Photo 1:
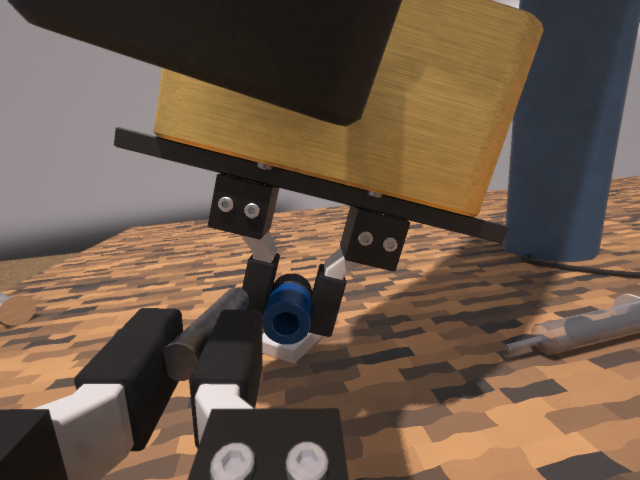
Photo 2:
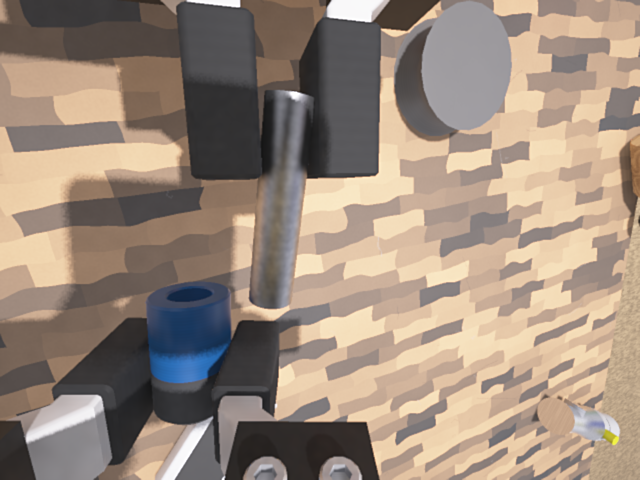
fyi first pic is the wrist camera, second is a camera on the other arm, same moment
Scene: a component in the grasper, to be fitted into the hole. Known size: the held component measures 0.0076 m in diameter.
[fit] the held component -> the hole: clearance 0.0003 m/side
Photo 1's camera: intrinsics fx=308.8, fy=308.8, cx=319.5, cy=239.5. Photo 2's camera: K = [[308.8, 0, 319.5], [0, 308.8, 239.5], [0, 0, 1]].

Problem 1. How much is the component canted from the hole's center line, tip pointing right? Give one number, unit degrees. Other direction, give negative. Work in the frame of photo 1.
6

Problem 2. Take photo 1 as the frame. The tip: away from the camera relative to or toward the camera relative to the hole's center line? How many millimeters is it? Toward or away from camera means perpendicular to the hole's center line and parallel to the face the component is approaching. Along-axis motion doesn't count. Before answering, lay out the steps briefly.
Photo 1: tip at (236, 299), hole at (286, 324)
Photo 2: tip at (270, 298), hole at (190, 293)
Let g be the gap along the axis, d the offset away from photo 1's camera, and s the offset to the right in photo 1
s ≈ -16.4 mm
In photo 1 it looks -4.7 mm out along the axis: 0.54 g + 0.83 d + 0.13 s = -4.7
In photo 2 it looks -2.3 mm out along the axis: 0.94 g + 0.3 d + 0.15 s = -2.3
Solving: g = 1.5 mm, d = -4.0 mm
Final answer: 4.0 mm toward

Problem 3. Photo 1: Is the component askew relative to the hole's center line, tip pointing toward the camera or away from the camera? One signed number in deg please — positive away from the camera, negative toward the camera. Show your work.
Tip at (236, 299)
30 mm back along its center line: (187, 353)
If it were straight, that would be at (199, 370)
The difference has a component of 12.2 px toward the camera
At about 4.12 px/mm, that's 12.2 / 4.12 = 3.0 mm
Its back end leans asin(3.0 / 30) = 6° that way, so its tip points away from the camera
Final answer: 6
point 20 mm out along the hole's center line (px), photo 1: (278, 369)
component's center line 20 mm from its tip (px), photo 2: (281, 186)
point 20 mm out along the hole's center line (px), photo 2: (185, 188)
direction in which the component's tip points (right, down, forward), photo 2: [-0.13, 0.95, 0.28]
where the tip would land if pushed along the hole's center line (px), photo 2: (270, 305)
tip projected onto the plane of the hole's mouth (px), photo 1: (237, 297)
